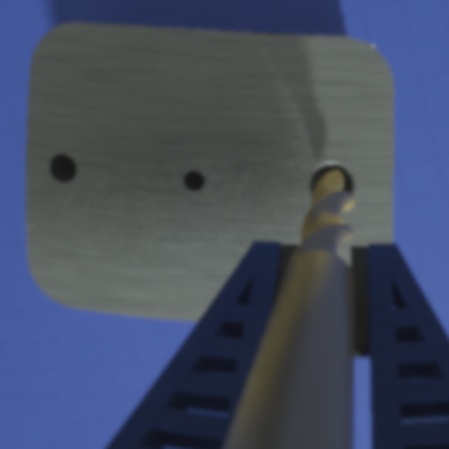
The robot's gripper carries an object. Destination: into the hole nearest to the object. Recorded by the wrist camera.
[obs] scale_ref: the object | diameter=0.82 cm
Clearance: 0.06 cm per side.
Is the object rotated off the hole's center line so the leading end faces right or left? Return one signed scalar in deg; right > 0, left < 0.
10
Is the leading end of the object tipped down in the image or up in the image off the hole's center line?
Up
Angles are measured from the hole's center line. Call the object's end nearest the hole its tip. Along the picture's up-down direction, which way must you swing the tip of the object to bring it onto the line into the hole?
Downward
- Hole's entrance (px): [332, 185]
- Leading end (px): [335, 188]
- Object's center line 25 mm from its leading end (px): [329, 221]
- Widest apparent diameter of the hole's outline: 43 px
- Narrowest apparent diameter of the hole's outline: 42 px
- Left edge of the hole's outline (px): [310, 185]
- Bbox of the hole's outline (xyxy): [310, 164, 353, 205]
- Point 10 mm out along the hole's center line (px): [338, 192]
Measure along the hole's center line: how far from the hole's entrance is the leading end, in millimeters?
Hard to tell from nearly end-on: probably 1 to 14 mm. A side view would help.
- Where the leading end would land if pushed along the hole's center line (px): [331, 185]
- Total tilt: 11°
